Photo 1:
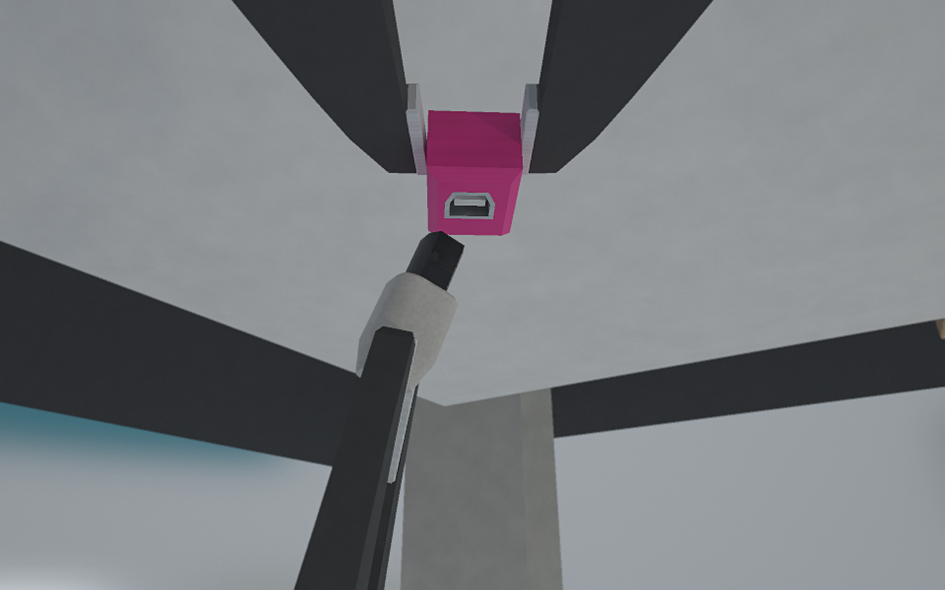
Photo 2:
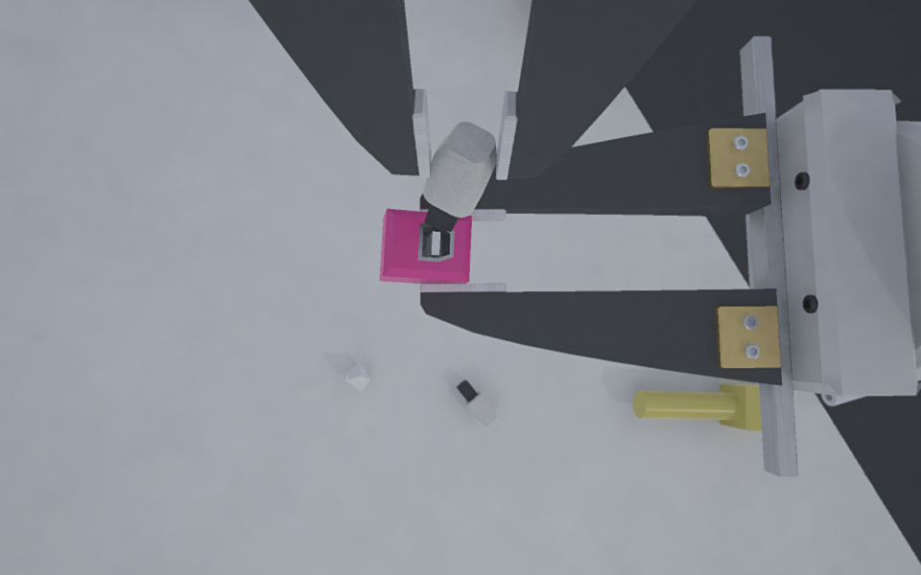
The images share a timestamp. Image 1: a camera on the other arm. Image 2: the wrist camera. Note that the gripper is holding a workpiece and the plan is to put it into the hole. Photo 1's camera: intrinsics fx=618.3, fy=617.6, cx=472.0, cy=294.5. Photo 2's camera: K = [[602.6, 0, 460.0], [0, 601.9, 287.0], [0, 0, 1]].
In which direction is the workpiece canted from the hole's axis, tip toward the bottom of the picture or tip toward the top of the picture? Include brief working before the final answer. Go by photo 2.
Tip at [443, 218]
30 mm back along its center line: [470, 144]
If it were straight, that would be at [467, 189]
The difference has a component of 47.7 px toward the top of the picture
At about 4.6 px/mm, that's 47.7 / 4.6 = 10.4 mm
Its back end leans asin(10.4 / 30) = 20° that way, so its tip points toward the bottom of the picture
Answer: down

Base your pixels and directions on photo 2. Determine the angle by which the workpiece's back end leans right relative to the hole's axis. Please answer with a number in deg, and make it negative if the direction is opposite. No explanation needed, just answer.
+2

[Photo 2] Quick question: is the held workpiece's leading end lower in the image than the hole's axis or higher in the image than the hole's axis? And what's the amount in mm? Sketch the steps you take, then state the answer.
Tip at [443, 218], hole at [436, 242]
Gap along the axis ≈ 9.1 mm
Pushed straight in, it lands at [437, 224]
Its miss has a component of 18.0 px toward the top of the picture
Scale that way ≈ 3.62 px/mm
Offset = 18.0 / 3.62 = 5.0 mm
Answer: higher, 5.0 mm

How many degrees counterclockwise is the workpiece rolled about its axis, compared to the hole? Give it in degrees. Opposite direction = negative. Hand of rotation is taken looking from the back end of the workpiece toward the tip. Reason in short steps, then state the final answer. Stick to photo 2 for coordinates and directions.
Across its tip, its midline runs from [430, 211] to [455, 224]
Matched to the hole, that would run from [429, 216] to [456, 219]
So it's rolled about 27° clockwise
Answer: -27
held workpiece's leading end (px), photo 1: [445, 243]
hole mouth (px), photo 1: [469, 205]
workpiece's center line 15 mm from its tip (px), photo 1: [416, 306]
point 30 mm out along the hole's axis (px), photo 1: [470, 342]
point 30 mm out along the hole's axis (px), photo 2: [457, 221]
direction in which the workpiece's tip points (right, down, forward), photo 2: [-0.22, 0.43, 0.88]
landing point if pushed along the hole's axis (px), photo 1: [445, 205]
